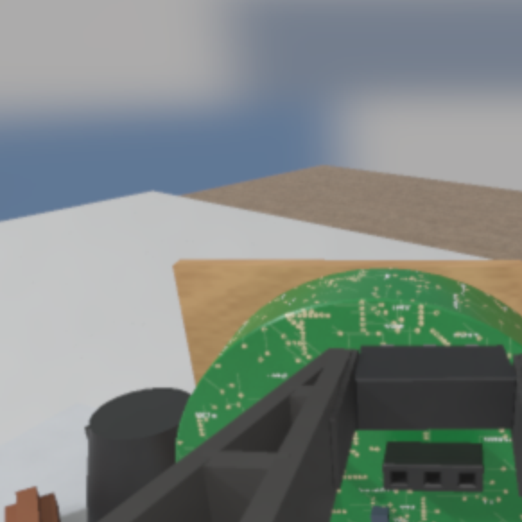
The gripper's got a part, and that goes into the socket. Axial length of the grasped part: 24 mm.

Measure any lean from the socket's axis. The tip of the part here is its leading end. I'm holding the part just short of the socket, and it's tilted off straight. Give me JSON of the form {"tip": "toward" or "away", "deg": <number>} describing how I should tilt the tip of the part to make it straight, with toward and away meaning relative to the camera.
{"tip": "toward", "deg": 5}
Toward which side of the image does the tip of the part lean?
Left
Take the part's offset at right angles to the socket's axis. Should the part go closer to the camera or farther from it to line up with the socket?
Farther
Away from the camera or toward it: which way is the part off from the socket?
toward
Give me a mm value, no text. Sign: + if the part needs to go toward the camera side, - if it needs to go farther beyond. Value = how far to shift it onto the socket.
-39.2
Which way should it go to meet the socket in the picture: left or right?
Right
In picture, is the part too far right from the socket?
No
